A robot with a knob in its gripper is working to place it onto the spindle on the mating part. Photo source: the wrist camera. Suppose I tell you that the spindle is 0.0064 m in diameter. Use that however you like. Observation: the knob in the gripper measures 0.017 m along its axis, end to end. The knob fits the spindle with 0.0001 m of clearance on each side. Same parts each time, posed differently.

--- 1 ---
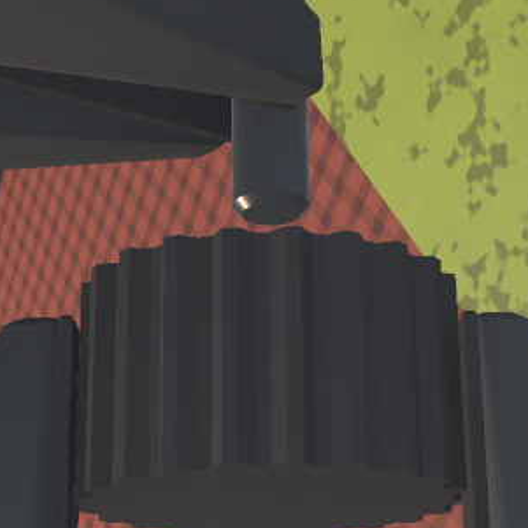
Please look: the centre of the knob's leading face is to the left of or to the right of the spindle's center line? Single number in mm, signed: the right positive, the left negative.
0

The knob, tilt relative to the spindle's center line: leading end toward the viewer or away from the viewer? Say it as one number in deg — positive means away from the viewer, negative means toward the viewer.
0
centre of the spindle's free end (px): (271, 214)
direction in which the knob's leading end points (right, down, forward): [-0.03, -0.95, 0.31]
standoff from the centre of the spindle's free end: 6 mm

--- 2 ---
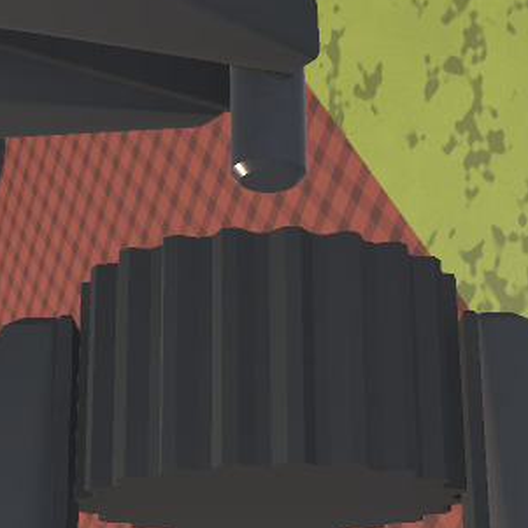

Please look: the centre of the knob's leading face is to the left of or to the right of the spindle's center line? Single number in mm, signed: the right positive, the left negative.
0

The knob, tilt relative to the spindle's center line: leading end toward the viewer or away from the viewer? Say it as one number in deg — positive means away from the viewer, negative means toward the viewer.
0
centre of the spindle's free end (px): (268, 181)
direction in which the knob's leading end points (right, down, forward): [-0.03, -0.95, 0.31]
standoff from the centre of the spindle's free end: 10 mm

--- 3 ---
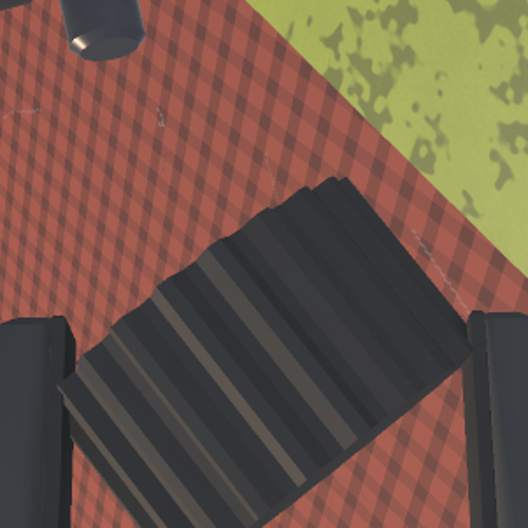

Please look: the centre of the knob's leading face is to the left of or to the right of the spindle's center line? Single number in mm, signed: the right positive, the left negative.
3
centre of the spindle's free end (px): (109, 49)
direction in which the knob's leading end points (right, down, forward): [-0.62, -0.78, 0.11]
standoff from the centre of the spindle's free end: 22 mm

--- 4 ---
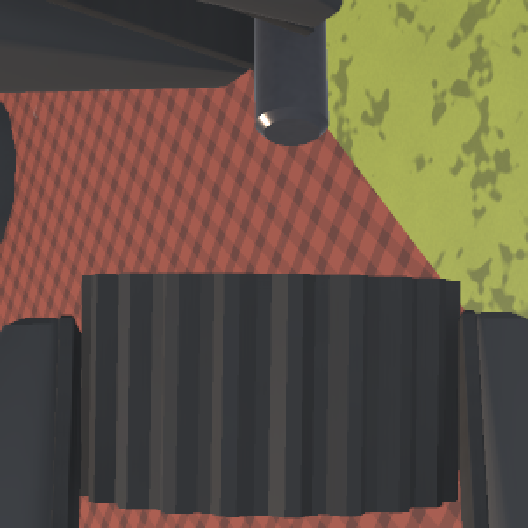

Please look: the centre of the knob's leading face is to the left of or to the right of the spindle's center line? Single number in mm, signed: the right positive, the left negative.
-2

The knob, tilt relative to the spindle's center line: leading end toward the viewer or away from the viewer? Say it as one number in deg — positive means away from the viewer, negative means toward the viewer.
-20
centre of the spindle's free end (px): (292, 132)
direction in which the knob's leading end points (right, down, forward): [0.01, -1.00, 0.01]
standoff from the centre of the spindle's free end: 15 mm

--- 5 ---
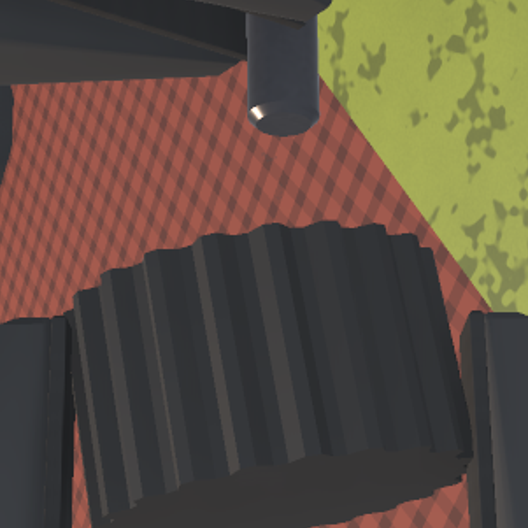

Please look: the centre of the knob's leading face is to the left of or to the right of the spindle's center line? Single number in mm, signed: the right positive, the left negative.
-3
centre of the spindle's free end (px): (283, 124)
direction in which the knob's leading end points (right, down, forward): [-0.18, -0.93, 0.30]
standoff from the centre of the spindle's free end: 17 mm

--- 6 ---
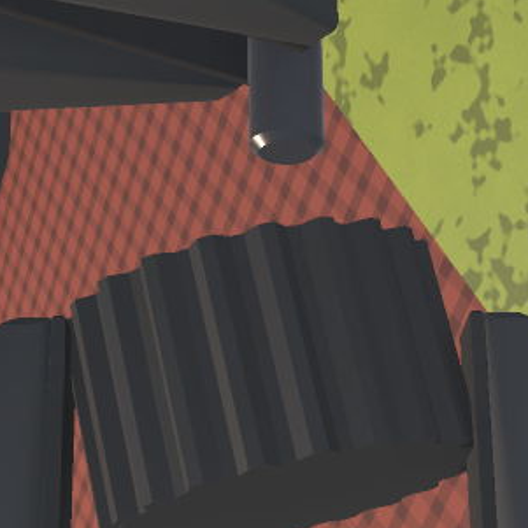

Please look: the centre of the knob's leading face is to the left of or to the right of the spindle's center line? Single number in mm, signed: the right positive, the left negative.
-3
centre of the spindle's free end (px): (287, 152)
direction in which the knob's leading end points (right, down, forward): [-0.23, -0.93, 0.30]
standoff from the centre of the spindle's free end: 13 mm
